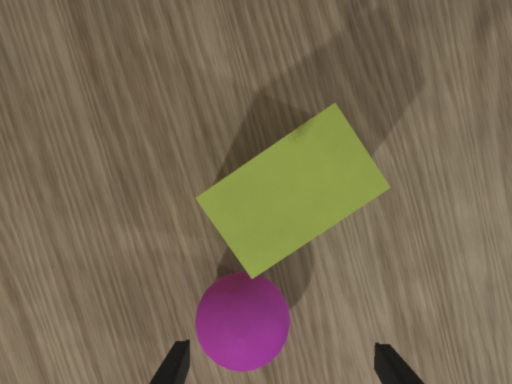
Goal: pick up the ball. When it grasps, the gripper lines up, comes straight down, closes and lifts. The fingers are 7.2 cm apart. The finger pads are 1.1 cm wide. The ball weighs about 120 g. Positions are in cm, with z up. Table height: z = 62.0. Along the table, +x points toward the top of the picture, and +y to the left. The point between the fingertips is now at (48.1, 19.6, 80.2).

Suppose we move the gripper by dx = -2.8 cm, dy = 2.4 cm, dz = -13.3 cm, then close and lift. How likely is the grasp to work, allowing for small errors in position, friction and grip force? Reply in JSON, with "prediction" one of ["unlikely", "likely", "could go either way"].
{"prediction": "unlikely"}

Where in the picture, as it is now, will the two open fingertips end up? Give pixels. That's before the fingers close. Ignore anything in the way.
(189, 297) and (287, 298)

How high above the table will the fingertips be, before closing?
4.9 cm

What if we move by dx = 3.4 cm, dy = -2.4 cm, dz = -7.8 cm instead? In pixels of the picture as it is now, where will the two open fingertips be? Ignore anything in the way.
(254, 228) and (379, 229)

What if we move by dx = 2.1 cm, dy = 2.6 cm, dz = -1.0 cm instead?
(131, 292) and (306, 294)
